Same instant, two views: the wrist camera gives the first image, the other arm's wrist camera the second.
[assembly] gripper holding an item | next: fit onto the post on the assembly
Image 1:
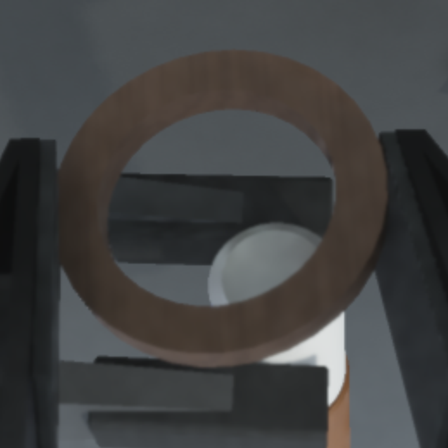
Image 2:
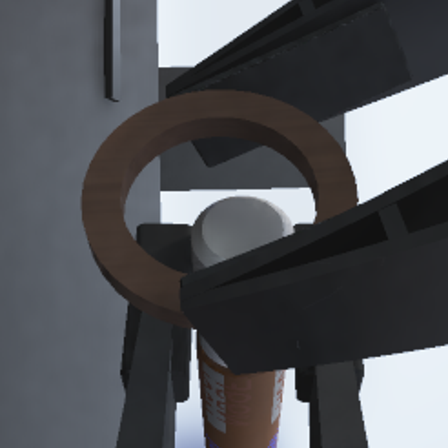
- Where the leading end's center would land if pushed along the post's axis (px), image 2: [221, 257]
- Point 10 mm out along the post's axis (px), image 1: [270, 247]
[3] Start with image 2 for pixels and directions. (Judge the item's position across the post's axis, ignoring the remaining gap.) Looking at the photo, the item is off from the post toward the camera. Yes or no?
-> Yes
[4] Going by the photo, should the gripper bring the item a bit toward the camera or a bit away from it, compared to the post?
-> A bit away from the camera, 6.1 mm.
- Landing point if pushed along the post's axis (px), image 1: [229, 252]
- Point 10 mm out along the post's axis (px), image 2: [243, 191]
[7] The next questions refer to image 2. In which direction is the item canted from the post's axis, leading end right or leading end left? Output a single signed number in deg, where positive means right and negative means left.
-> 0
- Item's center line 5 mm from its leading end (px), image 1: [213, 193]
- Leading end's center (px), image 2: [219, 210]
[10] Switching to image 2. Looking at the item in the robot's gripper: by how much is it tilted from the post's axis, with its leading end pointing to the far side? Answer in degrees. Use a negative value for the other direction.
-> +5
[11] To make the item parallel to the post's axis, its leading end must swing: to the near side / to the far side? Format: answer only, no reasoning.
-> Near side
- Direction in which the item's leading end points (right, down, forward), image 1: [0.26, 0.42, 0.87]
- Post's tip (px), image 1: [274, 277]
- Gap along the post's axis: 12.8 mm
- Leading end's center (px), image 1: [220, 211]
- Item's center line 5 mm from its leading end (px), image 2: [219, 192]
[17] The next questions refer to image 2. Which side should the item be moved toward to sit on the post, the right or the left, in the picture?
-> right
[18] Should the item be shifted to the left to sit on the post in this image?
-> No
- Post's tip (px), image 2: [242, 228]
